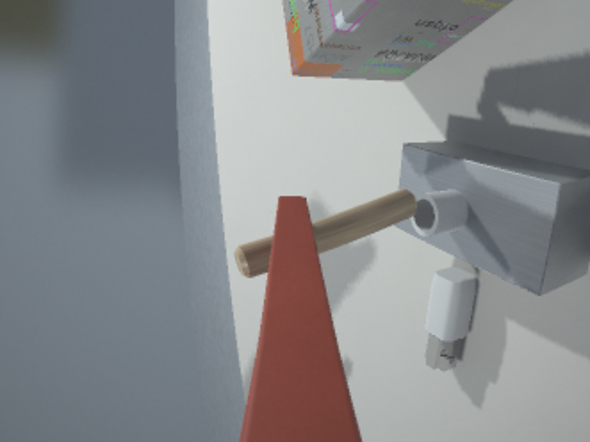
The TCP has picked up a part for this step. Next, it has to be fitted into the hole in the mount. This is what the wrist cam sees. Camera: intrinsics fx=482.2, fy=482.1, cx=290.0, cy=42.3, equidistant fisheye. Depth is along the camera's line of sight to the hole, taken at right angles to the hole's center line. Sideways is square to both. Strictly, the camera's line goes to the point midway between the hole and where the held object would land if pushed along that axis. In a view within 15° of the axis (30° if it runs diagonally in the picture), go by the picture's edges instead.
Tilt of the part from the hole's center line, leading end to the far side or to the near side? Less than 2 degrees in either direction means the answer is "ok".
near side
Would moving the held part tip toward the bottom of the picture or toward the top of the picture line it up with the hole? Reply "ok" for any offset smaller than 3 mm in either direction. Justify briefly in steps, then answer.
Leading end at [410, 201], hole at [423, 215]
Gap along the axis ≈ 7.2 mm
Pushed straight in, it lands at [429, 198]
Its miss has a component of 15.3 px toward the top of the picture
Scale that way ≈ 3.33 px/mm
Offset = 15.3 / 3.33 = 4.6 mm
So: down
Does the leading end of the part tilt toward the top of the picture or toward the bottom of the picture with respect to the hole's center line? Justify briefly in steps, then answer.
Leading end at [410, 201]
50 mm back along its center line: [243, 262]
If it were straight, that would be at [240, 215]
The difference has a component of 47.0 px toward the bottom of the picture
At about 4.06 px/mm, that's 47.0 / 4.06 = 11.6 mm
Its rear end leans asin(11.6 / 50) = 13° that way, so its leading end points toward the top of the picture
So: up
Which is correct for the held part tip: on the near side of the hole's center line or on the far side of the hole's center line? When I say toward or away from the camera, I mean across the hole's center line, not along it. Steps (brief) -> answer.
Leading end at [410, 201], hole at [423, 215]
Gap along the axis ≈ 7.2 mm
Pushed straight in, it lands at [429, 198]
Its miss has a component of 7.7 px to the near side
Scale that way ≈ 2.16 px/mm
Offset = 7.7 / 2.16 = 3.6 mm
So: near side
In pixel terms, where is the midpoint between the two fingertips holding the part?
[290, 234]
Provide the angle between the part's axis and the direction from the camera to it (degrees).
59 degrees
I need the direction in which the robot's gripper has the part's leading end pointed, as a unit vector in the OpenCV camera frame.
[0.91, -0.18, 0.38]
